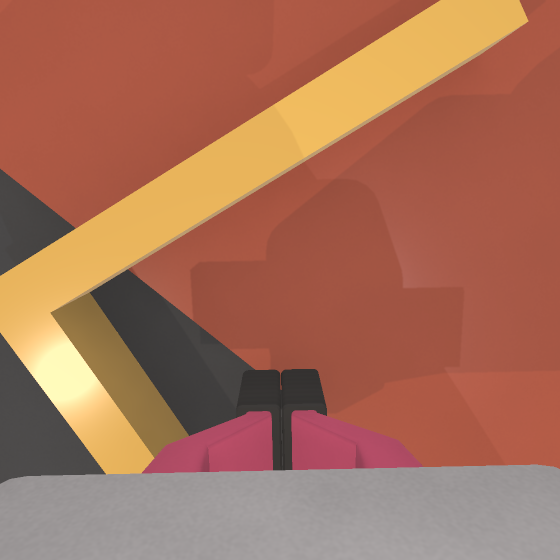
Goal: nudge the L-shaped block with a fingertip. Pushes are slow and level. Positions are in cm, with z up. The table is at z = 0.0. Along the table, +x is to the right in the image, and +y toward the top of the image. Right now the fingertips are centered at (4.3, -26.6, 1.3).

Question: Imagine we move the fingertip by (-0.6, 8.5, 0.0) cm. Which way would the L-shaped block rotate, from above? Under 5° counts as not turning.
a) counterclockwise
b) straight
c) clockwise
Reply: a

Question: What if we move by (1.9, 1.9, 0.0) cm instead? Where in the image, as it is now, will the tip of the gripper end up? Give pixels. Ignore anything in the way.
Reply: (345, 349)
